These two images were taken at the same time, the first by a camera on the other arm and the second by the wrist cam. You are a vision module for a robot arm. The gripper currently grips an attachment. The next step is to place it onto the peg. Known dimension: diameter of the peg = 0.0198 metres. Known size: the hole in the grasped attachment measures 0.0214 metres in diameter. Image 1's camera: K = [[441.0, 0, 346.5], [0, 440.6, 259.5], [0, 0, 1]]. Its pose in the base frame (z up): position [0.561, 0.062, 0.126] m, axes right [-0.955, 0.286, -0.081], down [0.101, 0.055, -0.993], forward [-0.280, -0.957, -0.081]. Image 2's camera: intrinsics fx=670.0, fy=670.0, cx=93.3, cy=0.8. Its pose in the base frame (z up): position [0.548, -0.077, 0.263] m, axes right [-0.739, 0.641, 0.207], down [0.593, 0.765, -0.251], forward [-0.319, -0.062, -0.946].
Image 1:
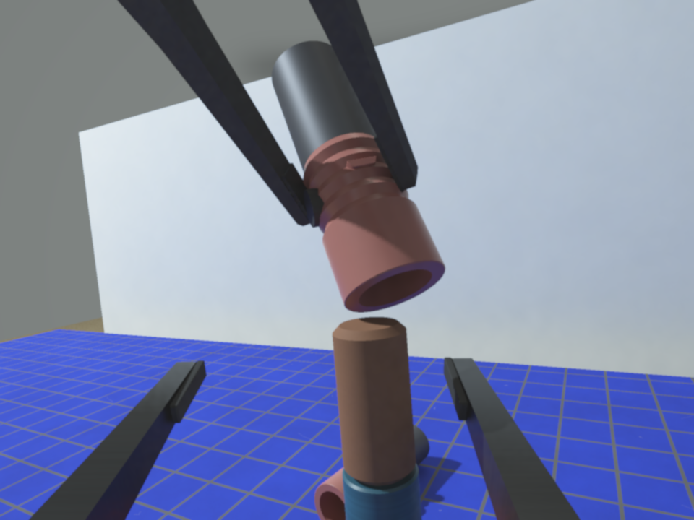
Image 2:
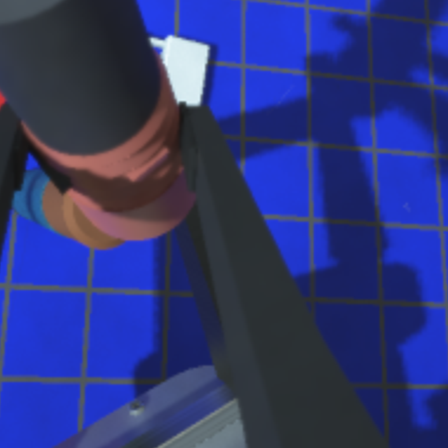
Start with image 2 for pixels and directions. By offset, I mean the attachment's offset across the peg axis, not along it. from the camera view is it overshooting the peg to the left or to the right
to the right
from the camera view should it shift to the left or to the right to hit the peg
to the left
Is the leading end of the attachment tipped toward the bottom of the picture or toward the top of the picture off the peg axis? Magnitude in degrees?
down, 20°
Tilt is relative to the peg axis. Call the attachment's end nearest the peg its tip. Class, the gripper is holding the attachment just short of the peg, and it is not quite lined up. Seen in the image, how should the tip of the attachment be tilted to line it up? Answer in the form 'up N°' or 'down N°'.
up 20°
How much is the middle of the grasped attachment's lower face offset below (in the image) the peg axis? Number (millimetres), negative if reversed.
-7.0
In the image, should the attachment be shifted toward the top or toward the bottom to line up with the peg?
Toward the bottom
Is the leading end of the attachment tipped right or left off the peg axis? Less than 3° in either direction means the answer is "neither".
right
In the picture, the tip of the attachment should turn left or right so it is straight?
left
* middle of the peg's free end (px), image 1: (368, 323)
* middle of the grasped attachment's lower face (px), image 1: (395, 289)
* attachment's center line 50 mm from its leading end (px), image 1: (339, 151)
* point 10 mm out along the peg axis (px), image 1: (365, 286)
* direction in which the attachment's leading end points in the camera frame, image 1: [0.31, 0.85, -0.42]
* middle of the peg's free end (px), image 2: (105, 206)
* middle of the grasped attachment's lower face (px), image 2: (137, 176)
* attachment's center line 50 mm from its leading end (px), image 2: (82, 74)
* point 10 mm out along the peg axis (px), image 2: (115, 208)
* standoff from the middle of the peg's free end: 7.9 mm
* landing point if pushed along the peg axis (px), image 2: (128, 176)
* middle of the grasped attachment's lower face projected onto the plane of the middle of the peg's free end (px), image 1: (397, 317)
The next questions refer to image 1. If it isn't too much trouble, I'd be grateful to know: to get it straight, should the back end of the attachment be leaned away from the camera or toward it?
Toward
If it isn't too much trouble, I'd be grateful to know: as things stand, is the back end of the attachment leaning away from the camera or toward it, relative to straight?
Away
